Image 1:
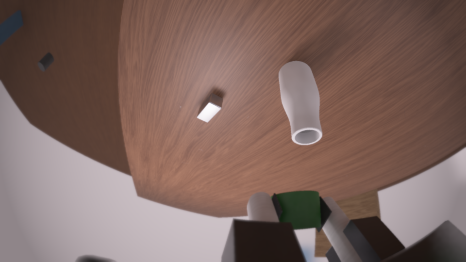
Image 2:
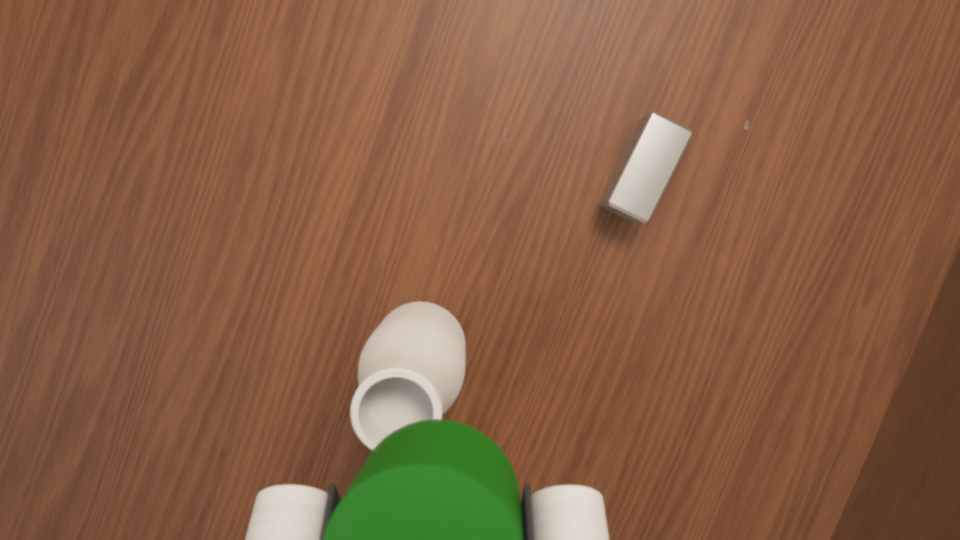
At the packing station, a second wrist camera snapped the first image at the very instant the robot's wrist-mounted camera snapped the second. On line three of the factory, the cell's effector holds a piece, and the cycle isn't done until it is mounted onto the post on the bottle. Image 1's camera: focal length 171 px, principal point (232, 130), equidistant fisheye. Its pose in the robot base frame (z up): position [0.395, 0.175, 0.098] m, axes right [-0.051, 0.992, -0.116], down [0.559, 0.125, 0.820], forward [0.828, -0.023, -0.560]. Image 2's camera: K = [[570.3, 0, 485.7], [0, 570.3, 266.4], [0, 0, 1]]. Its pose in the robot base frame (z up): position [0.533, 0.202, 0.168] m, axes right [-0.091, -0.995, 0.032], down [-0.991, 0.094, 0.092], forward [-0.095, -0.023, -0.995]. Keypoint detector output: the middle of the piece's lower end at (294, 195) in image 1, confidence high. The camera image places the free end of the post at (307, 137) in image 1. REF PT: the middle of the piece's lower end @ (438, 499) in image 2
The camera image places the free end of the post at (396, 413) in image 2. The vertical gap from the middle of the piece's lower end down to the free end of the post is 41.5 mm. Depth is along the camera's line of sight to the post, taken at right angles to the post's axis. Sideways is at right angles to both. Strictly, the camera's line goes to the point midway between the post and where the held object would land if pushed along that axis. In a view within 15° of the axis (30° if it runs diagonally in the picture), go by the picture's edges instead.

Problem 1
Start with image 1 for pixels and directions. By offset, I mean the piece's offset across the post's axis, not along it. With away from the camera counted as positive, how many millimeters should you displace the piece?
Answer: 6.3 mm
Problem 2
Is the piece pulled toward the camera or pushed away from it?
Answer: pulled
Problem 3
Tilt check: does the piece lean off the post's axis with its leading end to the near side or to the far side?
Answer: near side
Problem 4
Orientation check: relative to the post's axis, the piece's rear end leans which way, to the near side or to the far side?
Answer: far side
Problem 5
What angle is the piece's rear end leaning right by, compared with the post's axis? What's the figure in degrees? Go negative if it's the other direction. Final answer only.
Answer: 2
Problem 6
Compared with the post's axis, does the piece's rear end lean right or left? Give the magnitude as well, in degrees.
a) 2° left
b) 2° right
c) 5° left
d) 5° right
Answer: b
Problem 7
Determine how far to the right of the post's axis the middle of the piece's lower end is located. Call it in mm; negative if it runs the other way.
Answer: -10.5
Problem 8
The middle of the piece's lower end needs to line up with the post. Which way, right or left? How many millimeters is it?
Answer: right, 10.5 mm
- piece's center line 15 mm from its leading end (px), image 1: (295, 221)
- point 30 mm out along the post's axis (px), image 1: (311, 178)
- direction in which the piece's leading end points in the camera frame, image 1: [0.06, -0.85, 0.52]
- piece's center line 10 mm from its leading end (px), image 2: (430, 529)
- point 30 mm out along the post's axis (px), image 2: (376, 469)
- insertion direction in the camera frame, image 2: [-0.03, -0.09, 1.00]
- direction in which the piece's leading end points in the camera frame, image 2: [0.03, -0.05, 1.00]
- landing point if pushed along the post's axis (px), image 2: (447, 413)
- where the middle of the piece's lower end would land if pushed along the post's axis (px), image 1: (291, 134)
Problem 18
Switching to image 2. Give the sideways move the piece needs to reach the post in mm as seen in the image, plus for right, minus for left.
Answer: -11.9 mm
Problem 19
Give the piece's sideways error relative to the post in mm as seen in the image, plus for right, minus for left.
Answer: +11.9 mm
